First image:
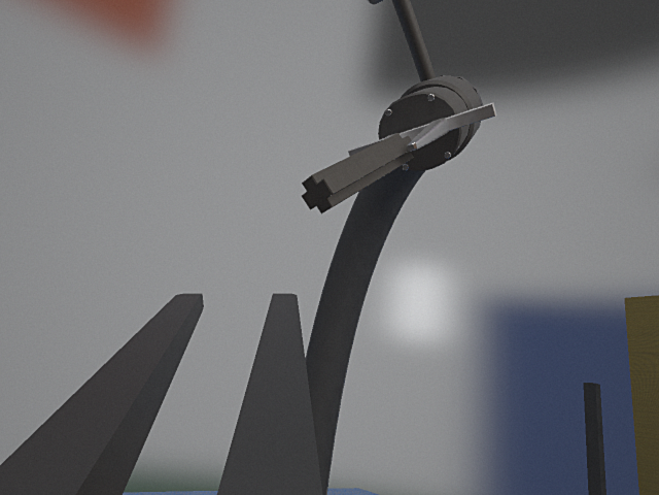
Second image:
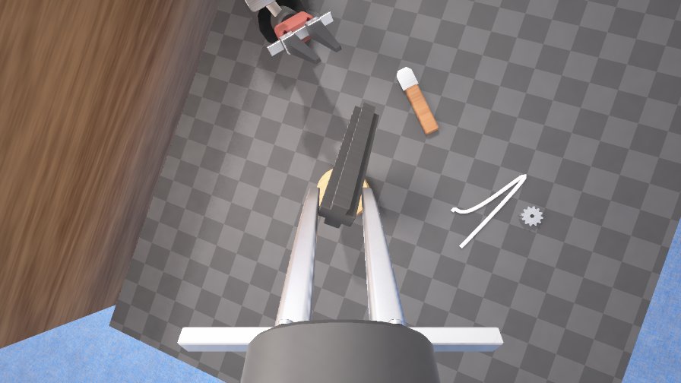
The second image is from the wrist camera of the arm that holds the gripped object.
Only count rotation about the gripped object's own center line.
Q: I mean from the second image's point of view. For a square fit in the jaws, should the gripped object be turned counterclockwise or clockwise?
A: Counterclockwise
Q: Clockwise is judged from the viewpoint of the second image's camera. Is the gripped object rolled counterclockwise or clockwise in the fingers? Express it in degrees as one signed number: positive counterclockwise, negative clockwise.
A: -17
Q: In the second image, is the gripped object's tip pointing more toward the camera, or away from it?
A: Away
